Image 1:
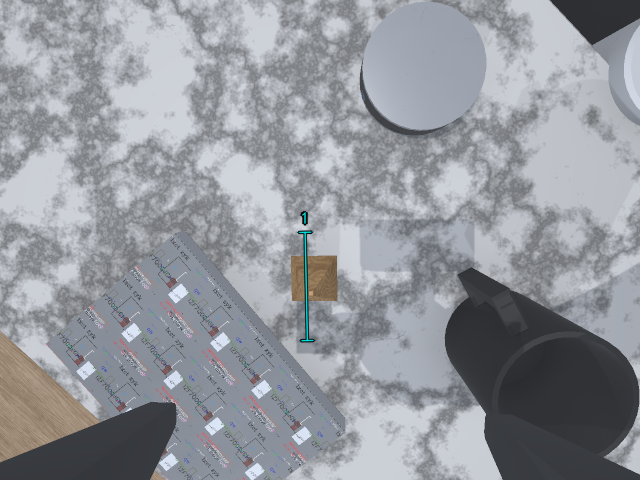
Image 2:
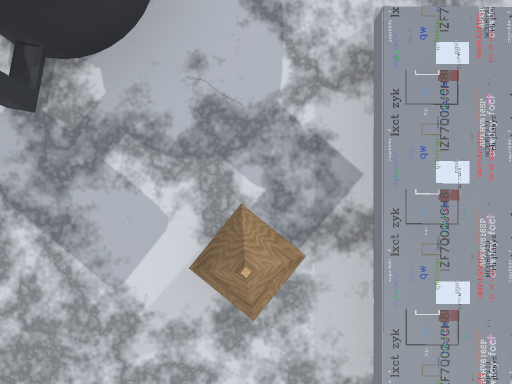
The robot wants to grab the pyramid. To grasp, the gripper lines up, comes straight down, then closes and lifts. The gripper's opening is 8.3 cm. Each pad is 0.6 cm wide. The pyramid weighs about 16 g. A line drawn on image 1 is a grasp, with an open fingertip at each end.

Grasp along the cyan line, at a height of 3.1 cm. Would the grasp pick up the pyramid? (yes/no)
yes

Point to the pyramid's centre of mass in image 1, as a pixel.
(313, 282)
